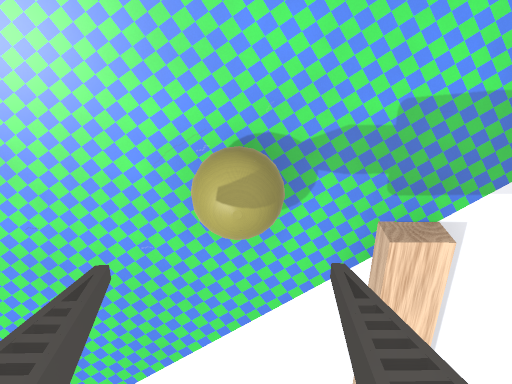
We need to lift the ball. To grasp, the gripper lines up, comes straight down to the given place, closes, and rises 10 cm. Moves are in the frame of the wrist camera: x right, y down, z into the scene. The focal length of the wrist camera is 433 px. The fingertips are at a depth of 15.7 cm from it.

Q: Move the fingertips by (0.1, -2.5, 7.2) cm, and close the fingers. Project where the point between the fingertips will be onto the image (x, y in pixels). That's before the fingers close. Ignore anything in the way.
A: (233, 198)

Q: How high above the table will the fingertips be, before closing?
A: 3.1 cm

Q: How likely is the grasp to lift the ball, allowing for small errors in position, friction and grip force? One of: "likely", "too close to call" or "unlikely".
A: likely

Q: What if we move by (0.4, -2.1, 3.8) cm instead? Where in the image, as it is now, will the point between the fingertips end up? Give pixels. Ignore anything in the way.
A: (236, 209)

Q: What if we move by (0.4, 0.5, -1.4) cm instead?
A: (230, 294)
